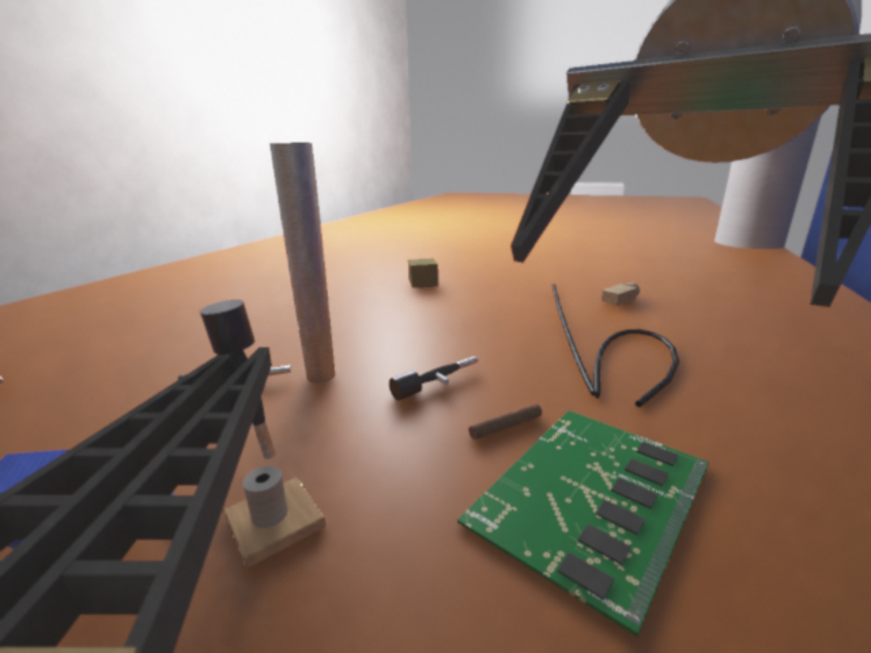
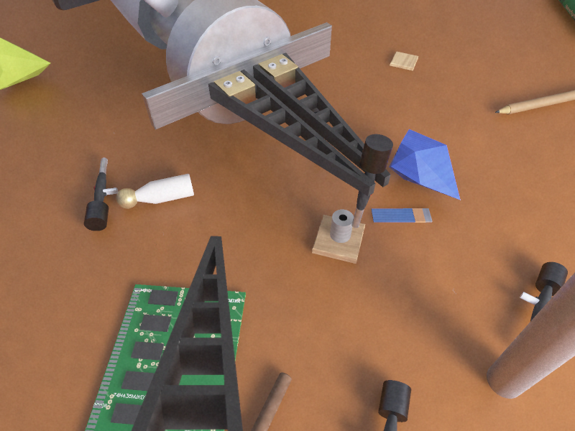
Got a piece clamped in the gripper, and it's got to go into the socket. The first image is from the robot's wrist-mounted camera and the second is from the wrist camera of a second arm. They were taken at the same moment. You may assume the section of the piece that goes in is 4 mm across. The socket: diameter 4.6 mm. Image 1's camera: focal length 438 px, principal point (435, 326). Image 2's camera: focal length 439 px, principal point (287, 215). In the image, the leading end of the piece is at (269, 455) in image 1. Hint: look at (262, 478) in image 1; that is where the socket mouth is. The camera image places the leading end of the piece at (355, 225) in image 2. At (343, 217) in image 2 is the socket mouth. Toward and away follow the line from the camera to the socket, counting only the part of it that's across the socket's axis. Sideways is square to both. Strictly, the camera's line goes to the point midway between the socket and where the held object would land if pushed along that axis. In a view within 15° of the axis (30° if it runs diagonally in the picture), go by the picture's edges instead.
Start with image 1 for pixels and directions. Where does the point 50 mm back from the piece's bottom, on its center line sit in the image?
(225, 318)
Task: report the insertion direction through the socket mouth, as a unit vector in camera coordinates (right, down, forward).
[0.02, 0.93, 0.37]
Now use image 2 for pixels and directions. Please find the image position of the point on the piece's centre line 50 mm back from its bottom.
(377, 149)
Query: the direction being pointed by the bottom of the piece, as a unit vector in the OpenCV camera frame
[-0.08, 0.69, 0.72]
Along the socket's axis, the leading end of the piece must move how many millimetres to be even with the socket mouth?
2.0 mm
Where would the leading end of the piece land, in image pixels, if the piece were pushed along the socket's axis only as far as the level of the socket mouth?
(354, 227)
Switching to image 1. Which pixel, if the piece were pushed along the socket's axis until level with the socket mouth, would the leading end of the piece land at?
(270, 460)
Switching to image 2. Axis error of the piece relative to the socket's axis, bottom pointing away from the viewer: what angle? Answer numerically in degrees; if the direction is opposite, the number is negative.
-5
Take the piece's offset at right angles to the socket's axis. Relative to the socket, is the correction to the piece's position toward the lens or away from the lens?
Away from the lens
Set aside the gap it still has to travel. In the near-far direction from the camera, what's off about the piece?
It's too near the camera.
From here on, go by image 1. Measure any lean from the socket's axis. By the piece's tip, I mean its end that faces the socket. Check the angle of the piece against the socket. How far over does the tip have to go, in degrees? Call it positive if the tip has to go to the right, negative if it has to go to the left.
-5°
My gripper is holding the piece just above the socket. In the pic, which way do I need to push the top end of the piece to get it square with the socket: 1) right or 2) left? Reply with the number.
1
